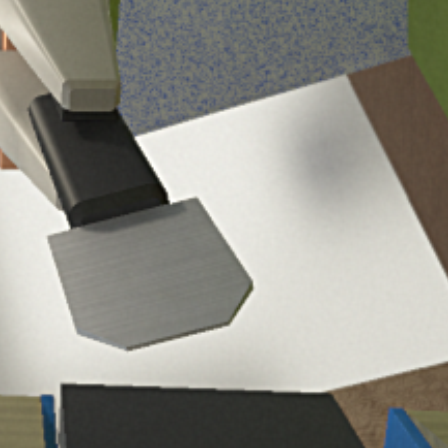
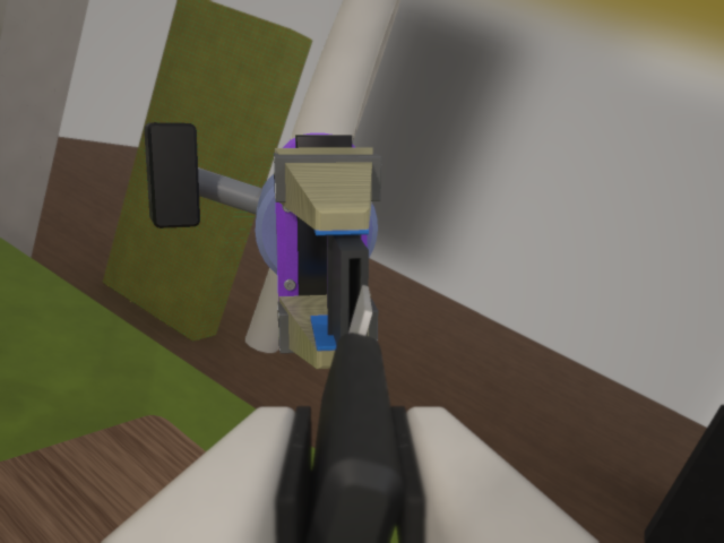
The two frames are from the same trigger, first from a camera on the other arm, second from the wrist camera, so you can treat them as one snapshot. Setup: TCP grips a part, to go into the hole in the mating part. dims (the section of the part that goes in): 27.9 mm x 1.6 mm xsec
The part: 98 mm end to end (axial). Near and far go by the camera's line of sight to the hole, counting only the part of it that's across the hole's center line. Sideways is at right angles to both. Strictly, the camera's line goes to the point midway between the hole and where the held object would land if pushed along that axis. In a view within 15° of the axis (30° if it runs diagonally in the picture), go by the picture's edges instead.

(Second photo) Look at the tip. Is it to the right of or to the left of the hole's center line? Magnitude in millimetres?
3.3 mm left
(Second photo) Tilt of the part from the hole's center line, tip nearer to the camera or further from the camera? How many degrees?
10° further
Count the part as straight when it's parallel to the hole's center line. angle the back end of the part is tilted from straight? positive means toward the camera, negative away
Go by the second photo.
+10°
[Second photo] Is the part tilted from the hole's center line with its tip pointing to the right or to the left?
Right
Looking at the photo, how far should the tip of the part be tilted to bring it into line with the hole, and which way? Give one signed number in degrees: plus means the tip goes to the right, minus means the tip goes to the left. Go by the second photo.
-5°
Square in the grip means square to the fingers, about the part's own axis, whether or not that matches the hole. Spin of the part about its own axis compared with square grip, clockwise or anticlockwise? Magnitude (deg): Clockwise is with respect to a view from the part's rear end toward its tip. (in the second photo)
15° clockwise
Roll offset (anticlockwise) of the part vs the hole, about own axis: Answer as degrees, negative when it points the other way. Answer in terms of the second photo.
-15
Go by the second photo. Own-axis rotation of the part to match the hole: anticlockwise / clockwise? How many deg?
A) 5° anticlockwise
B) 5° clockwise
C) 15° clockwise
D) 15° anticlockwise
D
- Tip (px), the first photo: (178, 336)
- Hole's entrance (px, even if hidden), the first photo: (193, 416)
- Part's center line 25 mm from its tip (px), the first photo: (138, 254)
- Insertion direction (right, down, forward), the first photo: [-0.05, 0.25, -0.97]
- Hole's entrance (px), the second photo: (354, 306)
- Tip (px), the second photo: (351, 328)
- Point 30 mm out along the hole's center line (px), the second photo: (371, 345)
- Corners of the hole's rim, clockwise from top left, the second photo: (349, 259), (360, 258), (359, 351), (348, 351)
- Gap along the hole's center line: 17.2 mm
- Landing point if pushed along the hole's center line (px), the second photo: (343, 308)
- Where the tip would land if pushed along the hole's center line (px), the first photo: (198, 393)
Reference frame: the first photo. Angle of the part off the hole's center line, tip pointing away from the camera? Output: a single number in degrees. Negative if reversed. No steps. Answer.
10
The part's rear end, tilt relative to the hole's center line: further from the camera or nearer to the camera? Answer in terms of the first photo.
Nearer
